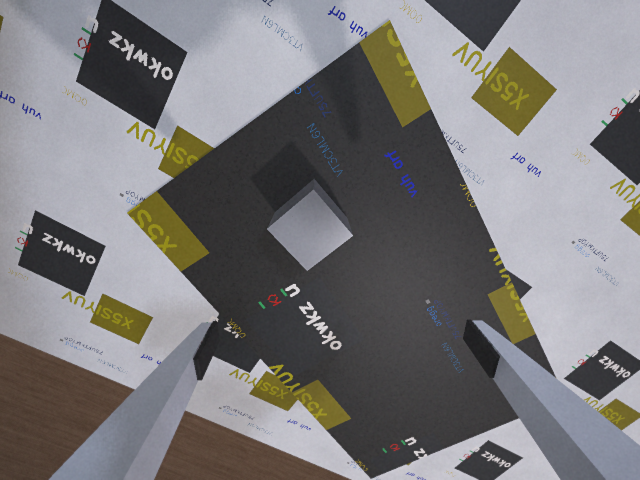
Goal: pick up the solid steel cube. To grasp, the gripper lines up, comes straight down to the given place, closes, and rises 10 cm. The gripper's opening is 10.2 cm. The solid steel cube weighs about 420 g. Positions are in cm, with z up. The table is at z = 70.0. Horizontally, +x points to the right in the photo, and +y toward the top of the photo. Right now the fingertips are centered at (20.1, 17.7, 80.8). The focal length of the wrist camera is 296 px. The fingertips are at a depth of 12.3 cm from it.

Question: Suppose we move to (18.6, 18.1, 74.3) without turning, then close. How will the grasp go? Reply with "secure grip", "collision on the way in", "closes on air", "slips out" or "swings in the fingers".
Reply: closes on air

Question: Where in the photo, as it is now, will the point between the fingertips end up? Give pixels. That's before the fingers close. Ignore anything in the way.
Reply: (309, 255)

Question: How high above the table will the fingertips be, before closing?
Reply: 4.3 cm

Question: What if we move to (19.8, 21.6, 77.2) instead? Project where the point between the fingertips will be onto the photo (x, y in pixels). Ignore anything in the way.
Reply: (332, 214)

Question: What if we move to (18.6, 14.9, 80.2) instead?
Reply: (308, 370)

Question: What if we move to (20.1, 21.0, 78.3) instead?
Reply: (339, 233)

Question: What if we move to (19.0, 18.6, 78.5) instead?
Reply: (315, 282)
